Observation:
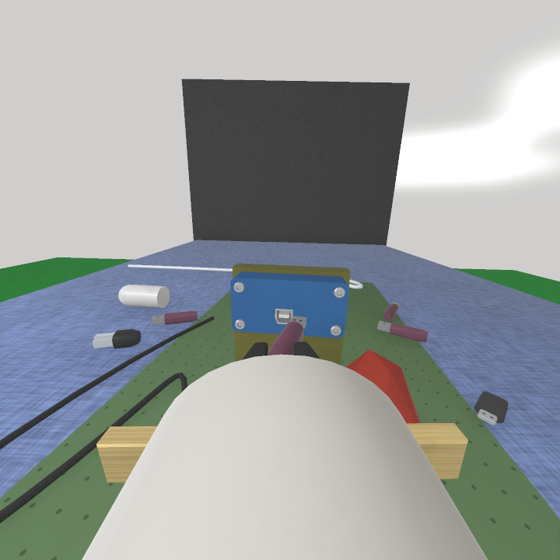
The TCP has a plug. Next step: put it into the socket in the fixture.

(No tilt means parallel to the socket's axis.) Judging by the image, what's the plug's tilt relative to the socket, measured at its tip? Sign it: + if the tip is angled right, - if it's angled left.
12.8°
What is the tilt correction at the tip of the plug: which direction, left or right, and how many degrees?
Left, 12.8°
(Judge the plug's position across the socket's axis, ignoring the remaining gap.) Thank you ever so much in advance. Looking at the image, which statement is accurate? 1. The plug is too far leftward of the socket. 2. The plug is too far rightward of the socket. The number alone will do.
2
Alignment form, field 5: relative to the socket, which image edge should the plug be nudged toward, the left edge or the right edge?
Left edge
